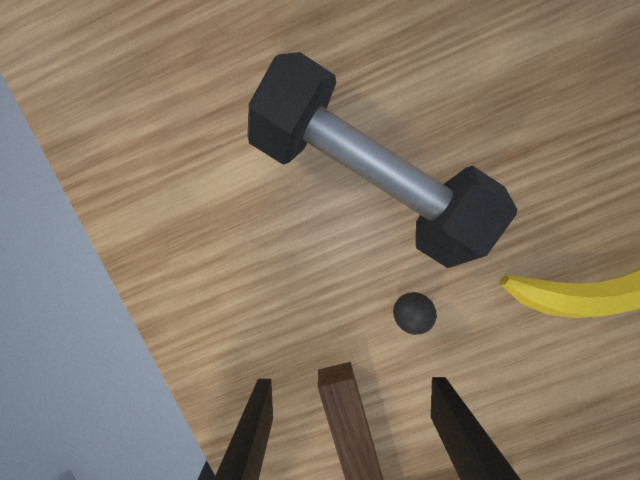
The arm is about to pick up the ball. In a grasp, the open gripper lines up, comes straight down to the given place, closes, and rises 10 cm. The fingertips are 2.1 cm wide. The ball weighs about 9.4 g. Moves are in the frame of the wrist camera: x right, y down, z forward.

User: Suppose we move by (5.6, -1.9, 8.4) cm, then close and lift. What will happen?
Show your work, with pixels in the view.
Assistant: Open fingertips: (365, 313) and (463, 312)
Their height above the table: 1.6 cm
Way in: clear.
The fingers overlap it by 1.5 cm from their tips.
Width at the pads: 3.0 cm
Once gripped, the pads press on it about 10° from head-on.
Weight: about 9.4 g
Center of mass: (414, 313), 0.1 cm horizontally from the middle of where it's gripped
The pads can hold that.
Answer: It's held firmly, and lifts cleanly.

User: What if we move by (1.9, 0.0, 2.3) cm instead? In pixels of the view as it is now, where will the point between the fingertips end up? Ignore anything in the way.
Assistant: (381, 375)

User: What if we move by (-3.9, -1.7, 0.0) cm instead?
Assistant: (266, 361)

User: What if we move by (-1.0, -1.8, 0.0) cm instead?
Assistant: (329, 359)

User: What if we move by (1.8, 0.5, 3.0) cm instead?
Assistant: (378, 378)

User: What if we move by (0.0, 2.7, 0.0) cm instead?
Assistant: (351, 457)

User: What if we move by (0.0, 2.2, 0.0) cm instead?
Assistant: (351, 445)

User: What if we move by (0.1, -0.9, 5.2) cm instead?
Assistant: (344, 340)
